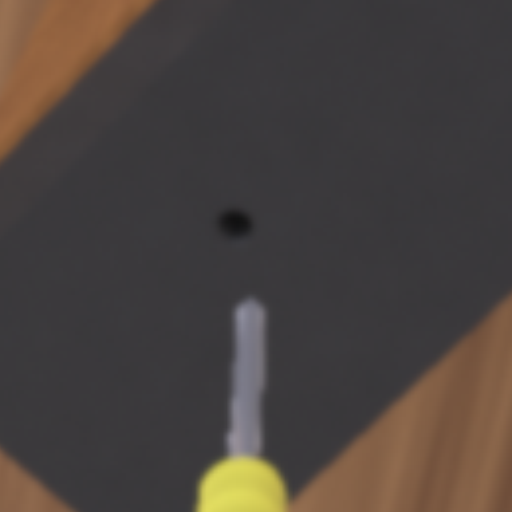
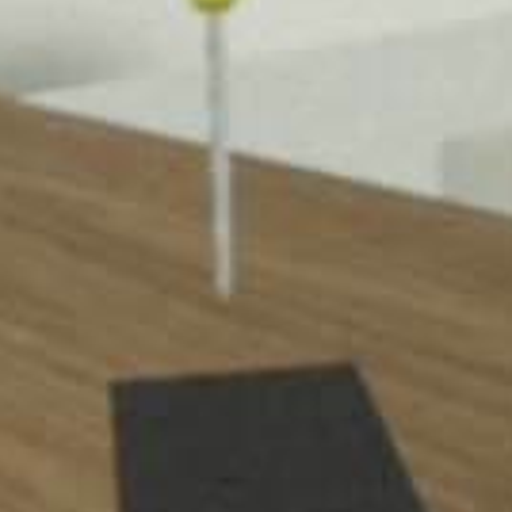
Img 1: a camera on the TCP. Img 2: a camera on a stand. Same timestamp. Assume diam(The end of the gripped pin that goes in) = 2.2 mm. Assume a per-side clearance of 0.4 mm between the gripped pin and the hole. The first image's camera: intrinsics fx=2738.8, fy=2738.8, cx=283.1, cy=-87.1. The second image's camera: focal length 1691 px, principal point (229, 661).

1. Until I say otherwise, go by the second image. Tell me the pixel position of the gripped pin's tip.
(224, 308)
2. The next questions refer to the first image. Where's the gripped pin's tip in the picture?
(251, 299)
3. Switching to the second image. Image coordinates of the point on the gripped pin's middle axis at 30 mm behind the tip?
(216, 71)
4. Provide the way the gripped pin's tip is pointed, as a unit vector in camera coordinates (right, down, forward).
[0.03, 0.92, 0.40]
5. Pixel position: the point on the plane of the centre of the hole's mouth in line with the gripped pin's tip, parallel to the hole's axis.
(233, 465)
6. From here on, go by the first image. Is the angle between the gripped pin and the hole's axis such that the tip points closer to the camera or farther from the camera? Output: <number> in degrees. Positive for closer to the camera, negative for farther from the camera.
-3
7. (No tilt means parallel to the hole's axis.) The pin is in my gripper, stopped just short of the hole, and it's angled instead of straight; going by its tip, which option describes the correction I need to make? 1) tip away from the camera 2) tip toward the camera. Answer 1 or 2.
2
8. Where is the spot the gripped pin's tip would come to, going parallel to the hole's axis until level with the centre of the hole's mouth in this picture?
(273, 201)
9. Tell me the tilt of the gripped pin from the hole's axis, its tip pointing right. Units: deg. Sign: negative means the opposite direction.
-4
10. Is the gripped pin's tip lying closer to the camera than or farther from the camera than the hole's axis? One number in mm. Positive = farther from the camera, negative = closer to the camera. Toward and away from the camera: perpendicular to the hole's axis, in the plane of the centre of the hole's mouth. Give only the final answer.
-4
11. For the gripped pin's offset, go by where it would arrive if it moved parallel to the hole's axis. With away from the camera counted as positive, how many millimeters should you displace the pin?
4 mm
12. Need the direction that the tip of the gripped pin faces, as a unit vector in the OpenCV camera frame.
[0.01, -0.25, 0.97]
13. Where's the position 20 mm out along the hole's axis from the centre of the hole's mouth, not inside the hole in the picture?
(213, 314)
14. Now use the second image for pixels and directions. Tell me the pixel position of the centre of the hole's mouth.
(230, 478)
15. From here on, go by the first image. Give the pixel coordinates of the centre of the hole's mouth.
(235, 226)
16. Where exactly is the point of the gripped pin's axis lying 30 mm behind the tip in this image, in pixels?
(244, 446)
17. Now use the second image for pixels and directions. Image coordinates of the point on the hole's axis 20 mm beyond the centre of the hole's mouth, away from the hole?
(222, 337)
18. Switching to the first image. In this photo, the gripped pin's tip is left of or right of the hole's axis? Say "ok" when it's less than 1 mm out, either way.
Right
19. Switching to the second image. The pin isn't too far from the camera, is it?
Yes, it is.
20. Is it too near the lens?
No
